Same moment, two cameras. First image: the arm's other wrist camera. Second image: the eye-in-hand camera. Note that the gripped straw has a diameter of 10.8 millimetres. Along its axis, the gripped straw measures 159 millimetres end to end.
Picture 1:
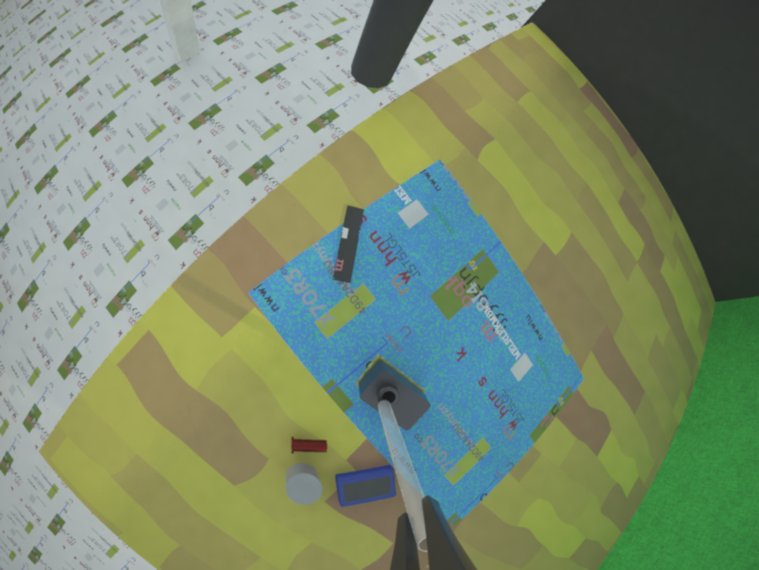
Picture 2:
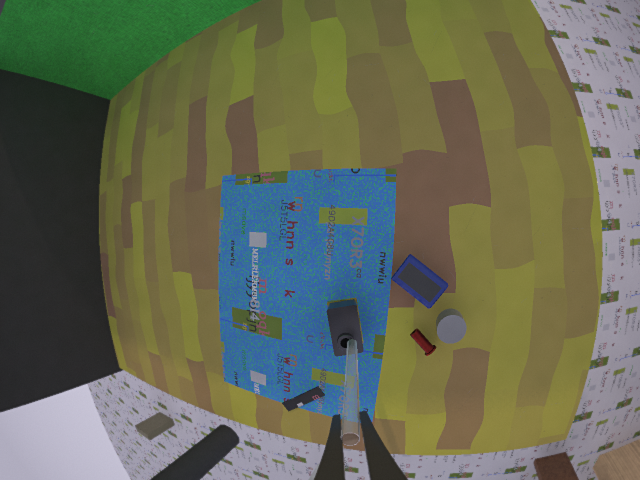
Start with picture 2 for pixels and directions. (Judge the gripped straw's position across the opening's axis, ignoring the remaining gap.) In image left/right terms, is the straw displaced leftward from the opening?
No
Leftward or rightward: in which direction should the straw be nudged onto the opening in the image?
Leftward
